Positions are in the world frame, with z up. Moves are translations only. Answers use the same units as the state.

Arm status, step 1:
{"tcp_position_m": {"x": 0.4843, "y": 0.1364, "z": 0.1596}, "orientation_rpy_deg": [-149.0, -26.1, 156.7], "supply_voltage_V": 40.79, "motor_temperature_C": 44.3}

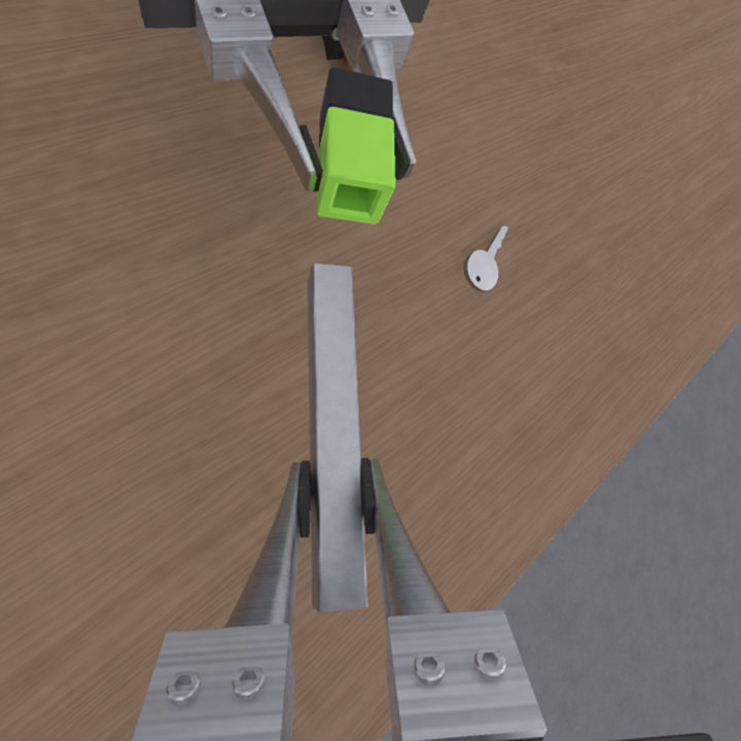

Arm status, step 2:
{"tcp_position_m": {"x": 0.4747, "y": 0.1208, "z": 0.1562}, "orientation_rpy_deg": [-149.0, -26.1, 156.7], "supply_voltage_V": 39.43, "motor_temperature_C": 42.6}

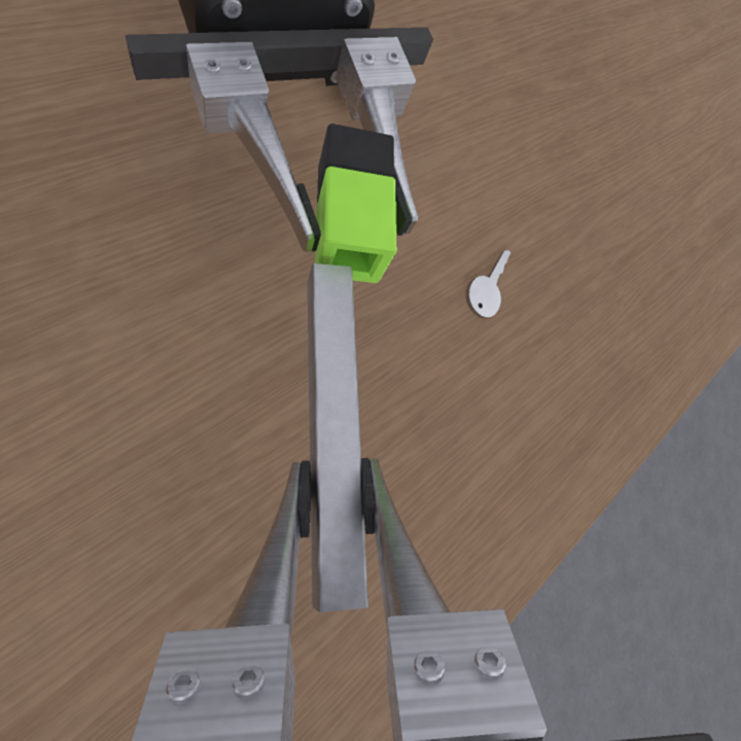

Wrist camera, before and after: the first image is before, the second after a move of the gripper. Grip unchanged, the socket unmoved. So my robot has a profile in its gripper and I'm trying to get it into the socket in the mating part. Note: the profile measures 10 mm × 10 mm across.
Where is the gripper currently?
{"x": 0.4747, "y": 0.1208, "z": 0.1562}
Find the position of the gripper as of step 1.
{"x": 0.4843, "y": 0.1364, "z": 0.1596}
